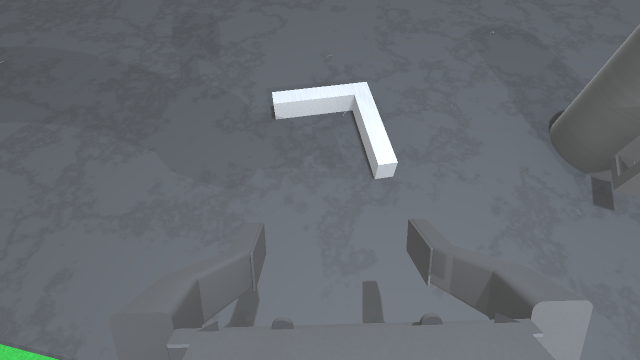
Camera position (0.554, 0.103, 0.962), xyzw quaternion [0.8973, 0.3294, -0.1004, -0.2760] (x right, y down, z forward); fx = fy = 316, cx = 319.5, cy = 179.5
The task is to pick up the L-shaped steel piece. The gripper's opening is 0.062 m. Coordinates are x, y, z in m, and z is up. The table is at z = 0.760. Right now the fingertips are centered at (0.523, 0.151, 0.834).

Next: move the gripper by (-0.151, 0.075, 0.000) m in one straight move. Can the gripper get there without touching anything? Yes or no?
Yes

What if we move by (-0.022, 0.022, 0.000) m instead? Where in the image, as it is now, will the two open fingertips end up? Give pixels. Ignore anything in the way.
(266, 178) and (392, 176)

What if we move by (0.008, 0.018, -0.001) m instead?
(306, 222) and (442, 219)

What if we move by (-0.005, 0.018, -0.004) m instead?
(286, 208) and (415, 205)

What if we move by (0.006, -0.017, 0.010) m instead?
(240, 269) and (404, 265)
